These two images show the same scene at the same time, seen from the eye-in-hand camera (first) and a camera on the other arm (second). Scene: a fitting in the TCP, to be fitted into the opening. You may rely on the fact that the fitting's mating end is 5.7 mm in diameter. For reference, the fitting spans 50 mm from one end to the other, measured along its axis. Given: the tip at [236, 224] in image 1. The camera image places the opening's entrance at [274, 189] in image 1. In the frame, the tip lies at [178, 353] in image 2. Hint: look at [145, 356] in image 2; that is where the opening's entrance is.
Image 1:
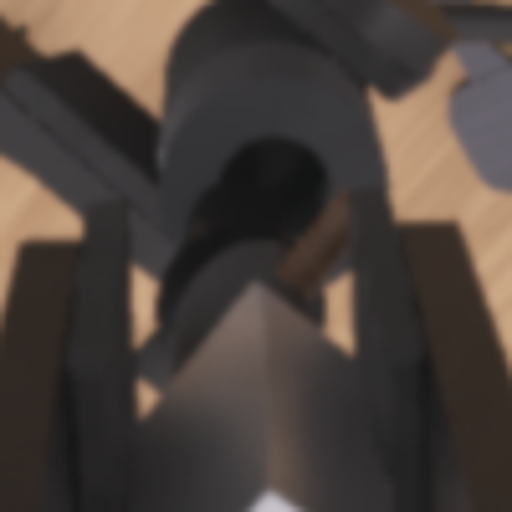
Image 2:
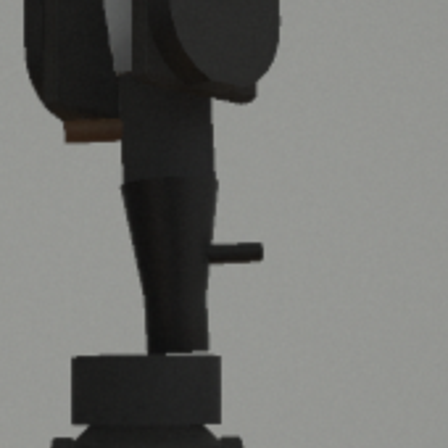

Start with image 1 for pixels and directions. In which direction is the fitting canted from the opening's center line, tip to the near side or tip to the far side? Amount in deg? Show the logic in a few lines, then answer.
Tip at [236, 224]
30 mm back along its center line: [245, 415]
If it were straight, that would be at [247, 448]
The difference has a component of 32.6 px to the near side
At about 20.24 px/mm, that's 32.6 / 20.24 = 1.6 mm
Its back end leans asin(1.6 / 30) = 3° that way, so its tip points to the far side
=> 3 deg to the far side

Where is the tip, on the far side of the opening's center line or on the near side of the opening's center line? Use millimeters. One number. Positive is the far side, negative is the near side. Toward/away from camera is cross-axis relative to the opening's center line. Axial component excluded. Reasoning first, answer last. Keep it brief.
Image 1: tip at [236, 224], opening at [274, 189]
Image 2: tip at [178, 353], opening at [145, 356]
Let g be the gap along the axis, d the offset away from image 1's camera, and s the offset to the right in image 1
s ≈ -2.3 mm
In image 1 it looks 1.8 mm out along the axis: 0.33 g + 0.94 d + 0.02 s = 1.8
In image 2 it looks 0.3 mm out along the axis: 1.0 g - 0.02 d - 0.03 s = 0.3
Solving: g = 0.3 mm, d = 1.9 mm
=> 1.9
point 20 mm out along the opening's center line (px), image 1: [286, 321]
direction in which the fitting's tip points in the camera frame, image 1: [0.00, -0.16, 0.99]
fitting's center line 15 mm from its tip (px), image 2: [169, 189]
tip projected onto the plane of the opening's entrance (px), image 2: [178, 356]
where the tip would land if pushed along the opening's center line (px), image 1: [236, 222]

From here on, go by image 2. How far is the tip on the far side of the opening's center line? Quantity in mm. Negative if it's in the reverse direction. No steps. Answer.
-0.4

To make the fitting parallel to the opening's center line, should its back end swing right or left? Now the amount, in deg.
2 deg right

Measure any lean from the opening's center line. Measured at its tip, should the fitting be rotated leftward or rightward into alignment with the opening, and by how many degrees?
Leftward, 2°
